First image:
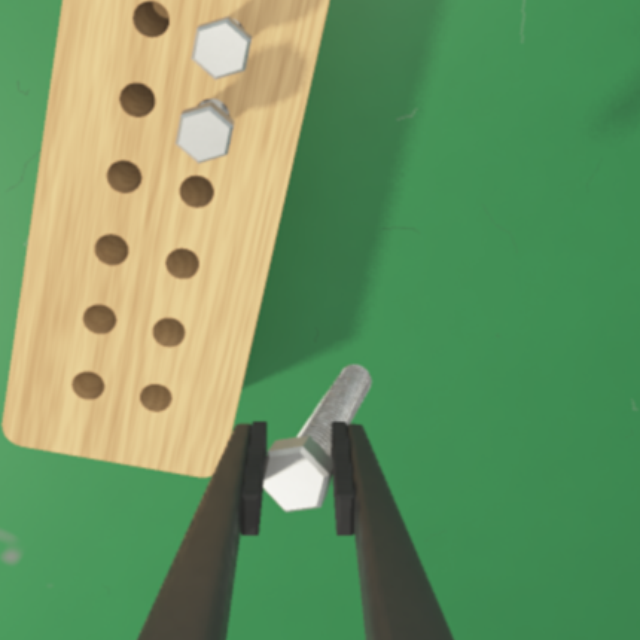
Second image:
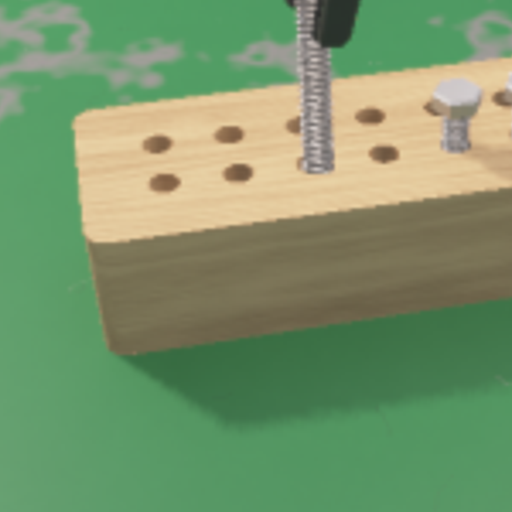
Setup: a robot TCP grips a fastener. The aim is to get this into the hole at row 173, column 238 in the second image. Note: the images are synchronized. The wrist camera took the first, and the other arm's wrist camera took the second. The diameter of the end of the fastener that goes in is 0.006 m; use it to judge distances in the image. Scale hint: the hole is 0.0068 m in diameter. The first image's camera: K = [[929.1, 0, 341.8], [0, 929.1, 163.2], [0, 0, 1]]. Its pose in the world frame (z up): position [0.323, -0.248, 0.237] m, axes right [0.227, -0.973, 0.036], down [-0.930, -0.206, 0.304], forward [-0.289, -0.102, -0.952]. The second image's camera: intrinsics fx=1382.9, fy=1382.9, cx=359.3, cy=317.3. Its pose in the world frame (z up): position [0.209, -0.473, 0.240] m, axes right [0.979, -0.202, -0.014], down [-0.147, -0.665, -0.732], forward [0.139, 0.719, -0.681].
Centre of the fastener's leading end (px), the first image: [355, 379]
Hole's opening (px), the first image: [168, 332]
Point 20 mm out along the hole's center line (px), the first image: [153, 384]
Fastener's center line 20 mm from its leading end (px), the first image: [324, 429]
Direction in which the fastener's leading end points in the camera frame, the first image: [0.26, -0.17, 0.95]
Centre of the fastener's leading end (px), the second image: [318, 170]
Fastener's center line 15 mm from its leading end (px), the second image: [315, 88]
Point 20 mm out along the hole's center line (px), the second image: [231, 92]
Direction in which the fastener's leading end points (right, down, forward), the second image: [0.02, 0.91, 0.41]
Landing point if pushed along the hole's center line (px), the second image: [322, 273]
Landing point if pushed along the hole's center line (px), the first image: [349, 315]

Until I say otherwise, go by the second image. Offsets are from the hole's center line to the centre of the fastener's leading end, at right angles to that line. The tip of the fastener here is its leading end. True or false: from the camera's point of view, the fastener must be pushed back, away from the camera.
True

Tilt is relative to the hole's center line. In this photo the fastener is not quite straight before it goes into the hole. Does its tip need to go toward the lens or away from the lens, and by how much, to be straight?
Away from the lens, 18°

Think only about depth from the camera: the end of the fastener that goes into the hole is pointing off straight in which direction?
Toward the camera

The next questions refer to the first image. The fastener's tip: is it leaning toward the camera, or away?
away
